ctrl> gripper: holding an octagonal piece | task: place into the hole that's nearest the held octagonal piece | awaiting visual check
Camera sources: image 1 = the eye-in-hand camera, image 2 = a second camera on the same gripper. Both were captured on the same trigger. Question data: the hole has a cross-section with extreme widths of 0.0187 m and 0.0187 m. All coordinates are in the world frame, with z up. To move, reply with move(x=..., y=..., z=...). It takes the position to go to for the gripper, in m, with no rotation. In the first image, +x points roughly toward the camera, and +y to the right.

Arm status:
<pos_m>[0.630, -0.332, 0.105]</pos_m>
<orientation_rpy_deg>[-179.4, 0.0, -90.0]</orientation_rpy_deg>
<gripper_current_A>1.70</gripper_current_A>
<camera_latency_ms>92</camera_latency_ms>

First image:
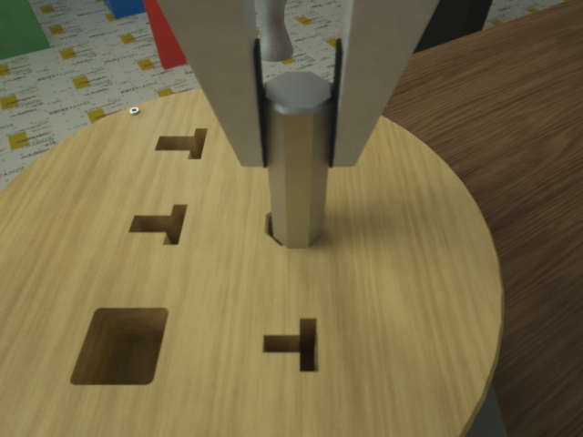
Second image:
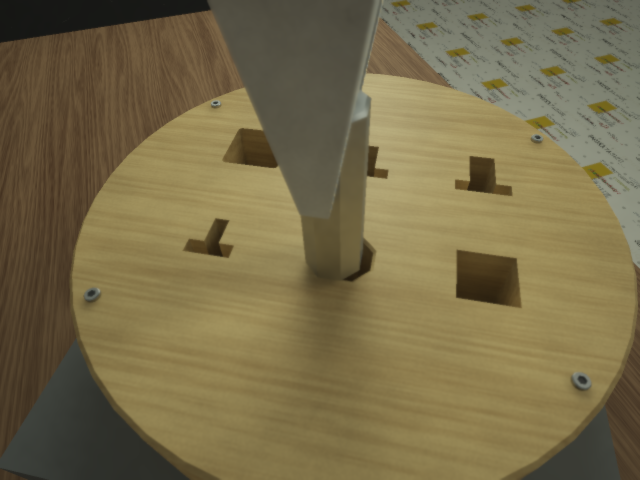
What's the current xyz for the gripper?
[0.630, -0.332, 0.105]
